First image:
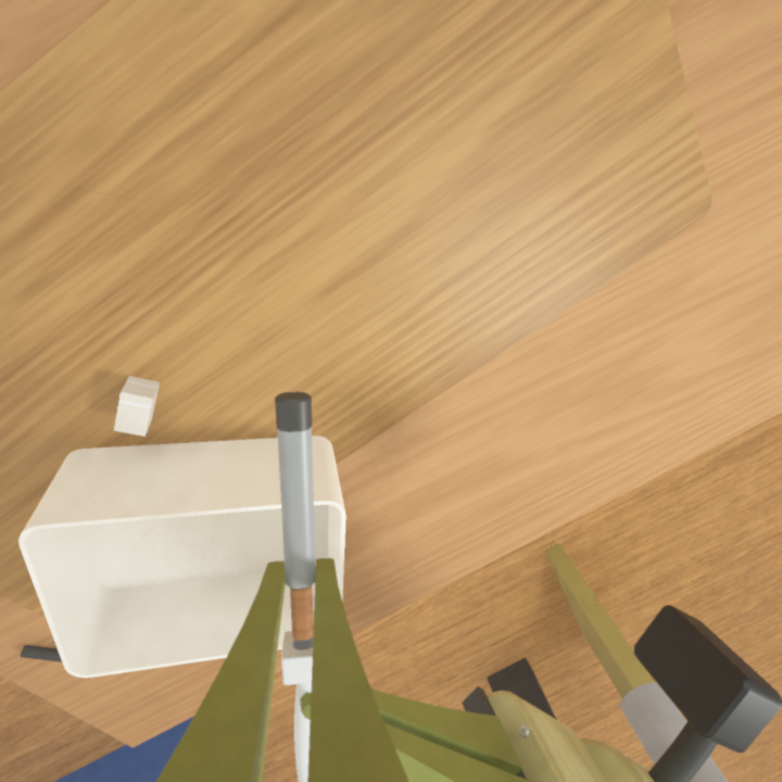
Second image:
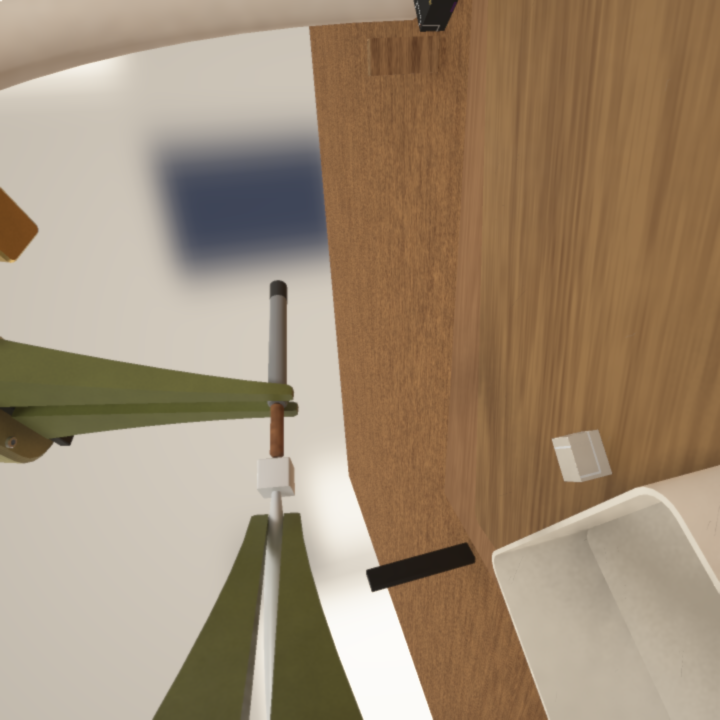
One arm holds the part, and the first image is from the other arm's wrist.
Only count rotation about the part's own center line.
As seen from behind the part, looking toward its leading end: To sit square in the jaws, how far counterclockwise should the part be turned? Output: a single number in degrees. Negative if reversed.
-6.6
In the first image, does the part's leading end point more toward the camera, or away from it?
toward
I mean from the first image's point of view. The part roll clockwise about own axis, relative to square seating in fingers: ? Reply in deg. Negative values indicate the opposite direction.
6.6
